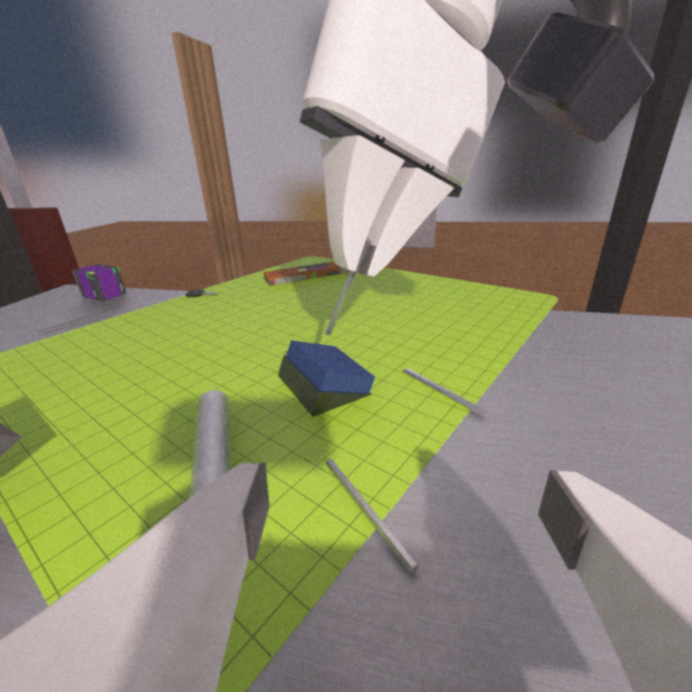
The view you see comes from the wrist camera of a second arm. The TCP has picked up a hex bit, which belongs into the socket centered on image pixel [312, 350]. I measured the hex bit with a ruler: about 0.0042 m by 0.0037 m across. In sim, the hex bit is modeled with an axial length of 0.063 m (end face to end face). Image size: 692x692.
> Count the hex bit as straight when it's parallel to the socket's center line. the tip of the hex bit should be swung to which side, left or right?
right
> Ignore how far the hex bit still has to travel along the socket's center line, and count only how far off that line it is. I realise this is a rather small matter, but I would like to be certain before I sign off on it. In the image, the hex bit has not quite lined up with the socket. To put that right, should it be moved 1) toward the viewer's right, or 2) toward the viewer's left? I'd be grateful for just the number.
2
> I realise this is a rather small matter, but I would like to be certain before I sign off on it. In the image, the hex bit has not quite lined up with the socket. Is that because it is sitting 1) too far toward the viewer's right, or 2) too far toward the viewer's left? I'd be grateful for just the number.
1
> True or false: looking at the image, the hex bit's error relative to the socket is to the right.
True
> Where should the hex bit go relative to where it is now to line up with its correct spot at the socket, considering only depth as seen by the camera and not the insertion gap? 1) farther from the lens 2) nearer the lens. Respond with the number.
1
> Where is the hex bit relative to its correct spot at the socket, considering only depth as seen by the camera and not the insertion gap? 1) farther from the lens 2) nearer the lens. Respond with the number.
2
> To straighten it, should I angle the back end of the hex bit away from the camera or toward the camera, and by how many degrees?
Away from the camera, 18 degrees
